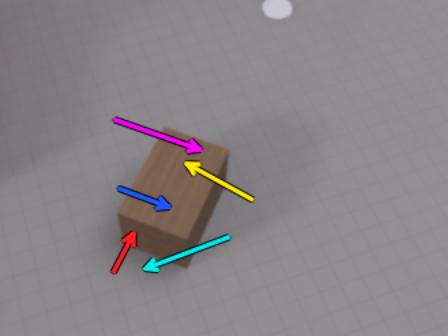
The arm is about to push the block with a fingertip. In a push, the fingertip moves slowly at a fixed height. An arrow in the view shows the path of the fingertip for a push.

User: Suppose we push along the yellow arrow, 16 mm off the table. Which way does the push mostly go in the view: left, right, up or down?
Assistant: left

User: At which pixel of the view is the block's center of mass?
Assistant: (175, 197)

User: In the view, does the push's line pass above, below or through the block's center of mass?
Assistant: Above it

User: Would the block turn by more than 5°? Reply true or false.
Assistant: true
